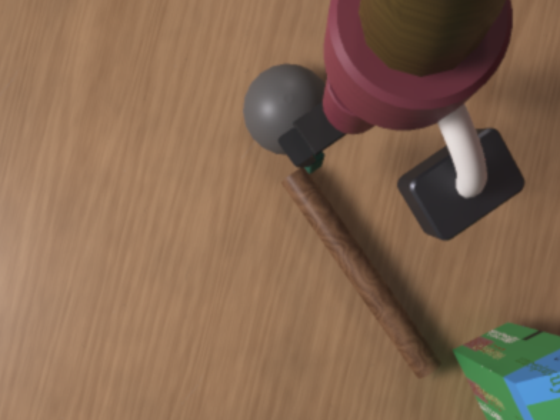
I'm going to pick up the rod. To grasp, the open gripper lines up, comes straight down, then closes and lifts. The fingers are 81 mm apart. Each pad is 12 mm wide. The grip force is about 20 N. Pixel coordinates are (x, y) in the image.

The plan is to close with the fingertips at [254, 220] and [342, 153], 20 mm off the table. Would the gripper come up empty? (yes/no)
yes
